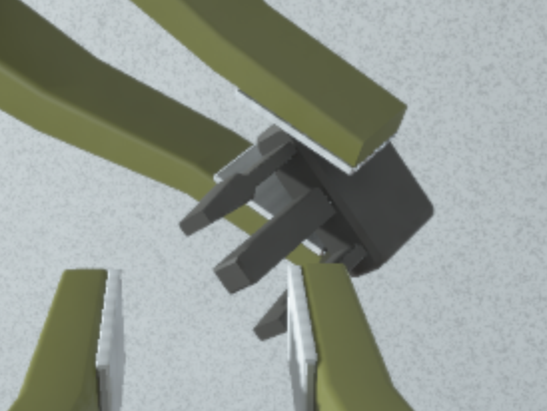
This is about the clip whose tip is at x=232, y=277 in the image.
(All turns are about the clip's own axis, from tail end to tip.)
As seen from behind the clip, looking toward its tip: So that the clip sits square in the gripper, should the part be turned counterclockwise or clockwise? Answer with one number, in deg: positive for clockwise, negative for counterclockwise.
30.6
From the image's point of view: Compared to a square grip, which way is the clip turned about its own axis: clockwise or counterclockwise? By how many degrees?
Clockwise, 30.6 degrees
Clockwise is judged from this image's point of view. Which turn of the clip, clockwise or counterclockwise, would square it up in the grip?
Counterclockwise
